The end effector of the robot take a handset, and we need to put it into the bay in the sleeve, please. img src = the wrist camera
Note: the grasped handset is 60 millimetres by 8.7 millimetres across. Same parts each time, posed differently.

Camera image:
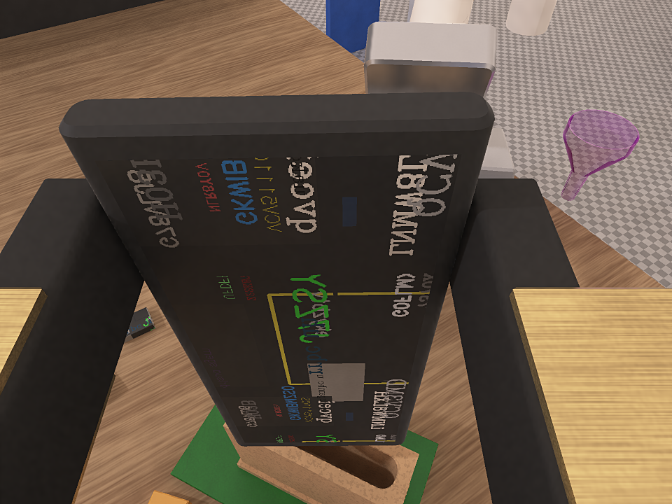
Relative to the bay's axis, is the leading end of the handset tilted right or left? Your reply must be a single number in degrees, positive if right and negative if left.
1.2
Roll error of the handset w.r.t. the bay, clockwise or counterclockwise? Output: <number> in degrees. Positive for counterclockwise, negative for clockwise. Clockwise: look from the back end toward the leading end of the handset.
25.1
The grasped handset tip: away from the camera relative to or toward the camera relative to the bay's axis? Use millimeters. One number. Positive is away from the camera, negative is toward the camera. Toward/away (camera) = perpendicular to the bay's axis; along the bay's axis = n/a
-4
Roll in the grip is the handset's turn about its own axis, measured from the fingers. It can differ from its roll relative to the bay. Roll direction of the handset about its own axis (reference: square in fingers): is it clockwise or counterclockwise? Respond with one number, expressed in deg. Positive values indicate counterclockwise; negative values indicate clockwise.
0.0
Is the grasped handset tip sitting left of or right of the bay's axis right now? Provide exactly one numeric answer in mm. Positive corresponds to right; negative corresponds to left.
1
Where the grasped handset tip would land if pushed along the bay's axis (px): (321, 449)
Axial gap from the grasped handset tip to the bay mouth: 18 mm

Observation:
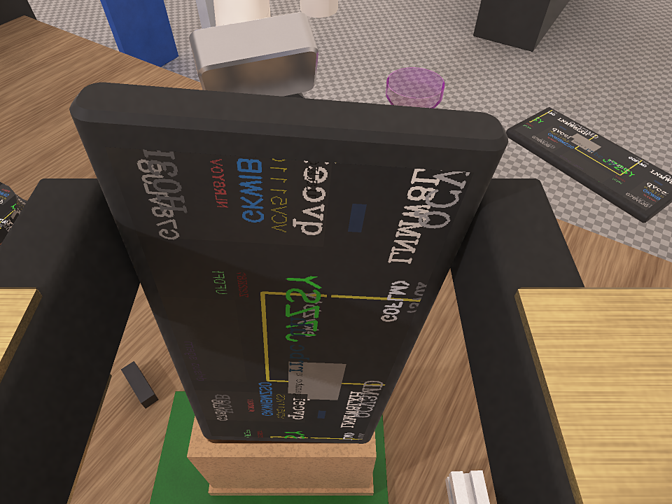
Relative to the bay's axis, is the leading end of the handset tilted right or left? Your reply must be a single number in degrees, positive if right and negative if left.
-4.7
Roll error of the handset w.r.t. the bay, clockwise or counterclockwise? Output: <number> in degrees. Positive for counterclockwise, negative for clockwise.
0.0
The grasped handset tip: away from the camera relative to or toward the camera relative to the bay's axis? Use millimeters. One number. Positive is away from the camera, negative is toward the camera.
-10
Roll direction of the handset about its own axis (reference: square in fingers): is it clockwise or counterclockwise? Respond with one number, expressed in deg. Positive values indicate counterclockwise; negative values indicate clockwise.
0.0
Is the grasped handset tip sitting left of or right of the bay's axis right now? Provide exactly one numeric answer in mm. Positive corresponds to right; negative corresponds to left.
1
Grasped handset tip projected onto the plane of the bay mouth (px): (292, 449)
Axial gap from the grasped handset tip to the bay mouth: 23 mm

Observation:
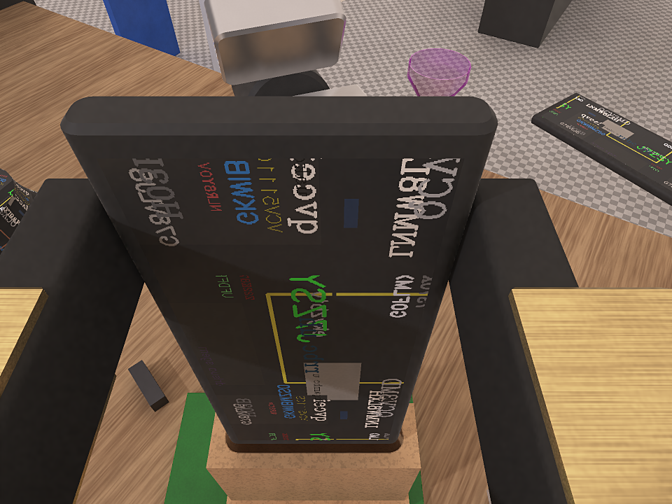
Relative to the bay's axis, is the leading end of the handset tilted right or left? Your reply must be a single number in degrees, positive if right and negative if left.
0.0
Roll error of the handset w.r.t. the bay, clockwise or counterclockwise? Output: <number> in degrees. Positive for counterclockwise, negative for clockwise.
0.0
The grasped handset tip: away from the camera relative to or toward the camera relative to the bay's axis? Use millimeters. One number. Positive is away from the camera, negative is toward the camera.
0
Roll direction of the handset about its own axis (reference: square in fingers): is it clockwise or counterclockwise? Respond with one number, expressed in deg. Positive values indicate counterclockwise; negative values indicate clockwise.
0.0
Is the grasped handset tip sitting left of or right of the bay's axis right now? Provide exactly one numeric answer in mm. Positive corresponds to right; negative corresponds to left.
0
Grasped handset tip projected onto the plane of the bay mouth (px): (314, 434)
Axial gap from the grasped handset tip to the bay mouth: 2 mm

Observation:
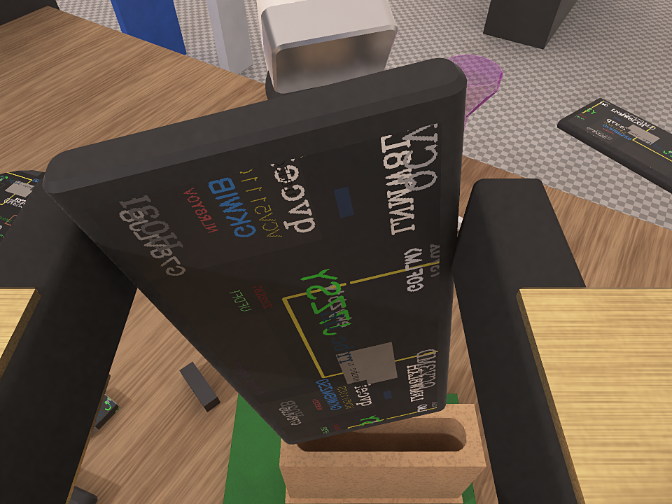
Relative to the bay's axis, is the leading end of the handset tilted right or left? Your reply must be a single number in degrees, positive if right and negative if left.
8.8
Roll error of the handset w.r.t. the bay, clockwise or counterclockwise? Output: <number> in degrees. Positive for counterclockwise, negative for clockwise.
9.4
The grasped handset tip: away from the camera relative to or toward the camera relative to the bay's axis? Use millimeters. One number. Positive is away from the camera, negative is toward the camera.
1
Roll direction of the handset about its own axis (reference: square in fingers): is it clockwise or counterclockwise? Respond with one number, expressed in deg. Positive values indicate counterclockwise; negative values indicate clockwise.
9.6
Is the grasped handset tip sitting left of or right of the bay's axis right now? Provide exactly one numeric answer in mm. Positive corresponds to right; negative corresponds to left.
-7
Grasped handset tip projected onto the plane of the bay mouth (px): (362, 426)
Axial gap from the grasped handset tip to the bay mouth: 10 mm

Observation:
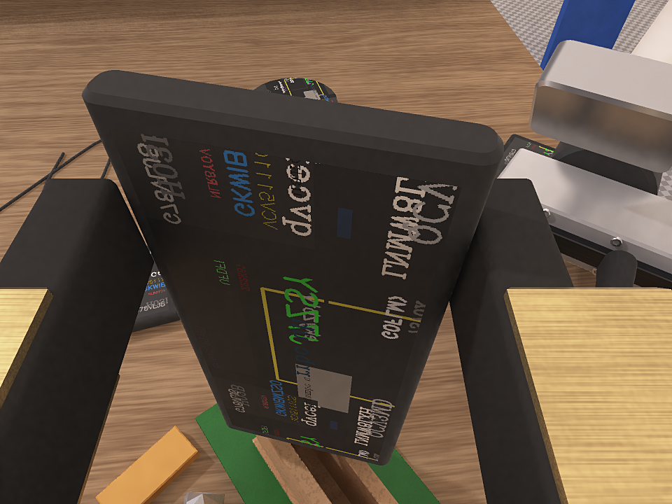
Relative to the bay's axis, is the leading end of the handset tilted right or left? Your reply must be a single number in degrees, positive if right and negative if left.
-0.9
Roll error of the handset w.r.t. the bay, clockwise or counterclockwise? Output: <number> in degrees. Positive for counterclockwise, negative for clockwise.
38.9
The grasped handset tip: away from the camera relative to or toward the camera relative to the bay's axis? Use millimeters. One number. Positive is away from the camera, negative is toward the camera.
7
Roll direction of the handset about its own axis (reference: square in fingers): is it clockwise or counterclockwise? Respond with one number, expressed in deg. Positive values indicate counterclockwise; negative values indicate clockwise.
-13.0
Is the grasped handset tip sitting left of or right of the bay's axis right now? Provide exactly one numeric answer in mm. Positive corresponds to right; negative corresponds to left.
-5
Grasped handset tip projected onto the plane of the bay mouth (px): (307, 440)
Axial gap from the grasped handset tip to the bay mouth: 6 mm

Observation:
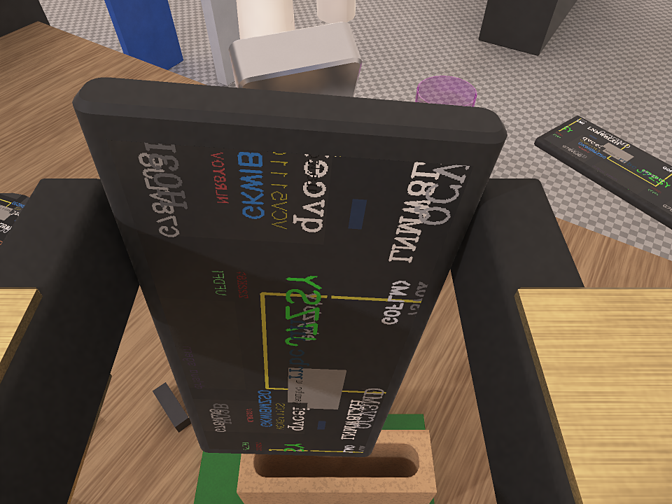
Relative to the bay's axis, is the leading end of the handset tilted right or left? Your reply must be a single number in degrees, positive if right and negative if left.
-5.3
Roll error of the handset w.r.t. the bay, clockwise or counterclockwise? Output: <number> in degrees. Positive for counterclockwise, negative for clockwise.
0.0
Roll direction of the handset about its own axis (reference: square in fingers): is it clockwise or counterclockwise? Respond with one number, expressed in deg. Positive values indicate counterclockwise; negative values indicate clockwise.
0.1
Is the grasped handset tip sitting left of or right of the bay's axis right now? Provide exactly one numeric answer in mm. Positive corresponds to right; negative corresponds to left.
-17
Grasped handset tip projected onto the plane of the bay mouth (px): (292, 460)
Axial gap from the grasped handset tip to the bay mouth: 21 mm

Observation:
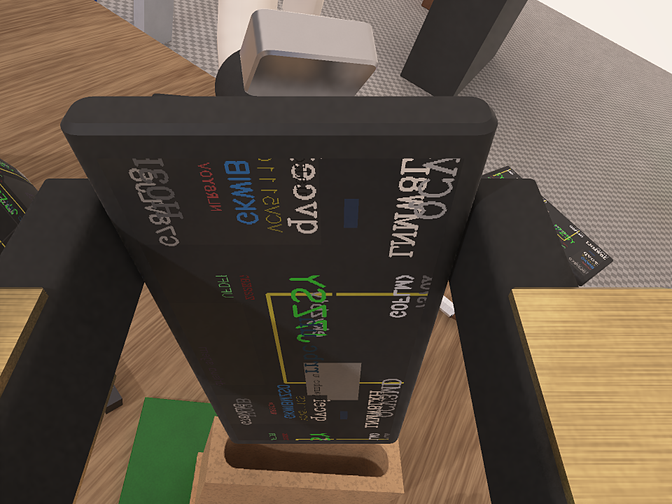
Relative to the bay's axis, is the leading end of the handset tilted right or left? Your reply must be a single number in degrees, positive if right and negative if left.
17.7
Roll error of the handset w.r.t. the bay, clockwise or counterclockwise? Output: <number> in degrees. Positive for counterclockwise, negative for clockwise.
-1.4
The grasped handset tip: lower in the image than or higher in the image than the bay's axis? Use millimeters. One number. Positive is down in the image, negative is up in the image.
-3
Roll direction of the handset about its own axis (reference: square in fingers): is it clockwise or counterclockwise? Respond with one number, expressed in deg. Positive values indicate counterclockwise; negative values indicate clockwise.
0.0
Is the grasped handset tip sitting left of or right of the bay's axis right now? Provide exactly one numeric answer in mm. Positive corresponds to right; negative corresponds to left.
-3
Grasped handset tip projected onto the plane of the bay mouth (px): (303, 445)
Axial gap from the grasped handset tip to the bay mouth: 15 mm

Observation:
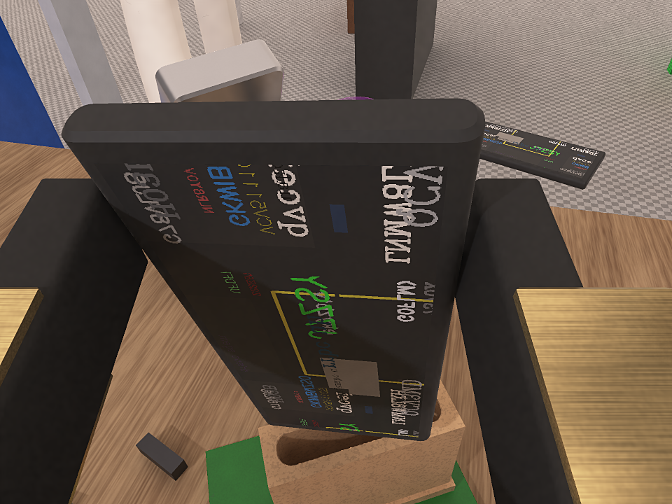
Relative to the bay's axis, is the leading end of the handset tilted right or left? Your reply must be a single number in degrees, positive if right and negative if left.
3.8
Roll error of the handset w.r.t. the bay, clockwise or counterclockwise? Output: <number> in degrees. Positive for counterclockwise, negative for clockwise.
-24.7
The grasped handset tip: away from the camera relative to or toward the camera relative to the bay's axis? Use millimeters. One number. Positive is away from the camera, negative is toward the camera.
-2
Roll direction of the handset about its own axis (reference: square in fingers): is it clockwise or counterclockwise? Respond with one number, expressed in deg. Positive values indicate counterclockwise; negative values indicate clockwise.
-7.7
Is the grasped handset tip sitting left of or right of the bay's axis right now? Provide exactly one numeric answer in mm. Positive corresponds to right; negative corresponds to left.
-5
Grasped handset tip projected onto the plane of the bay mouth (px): (346, 431)
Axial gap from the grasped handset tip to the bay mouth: 8 mm
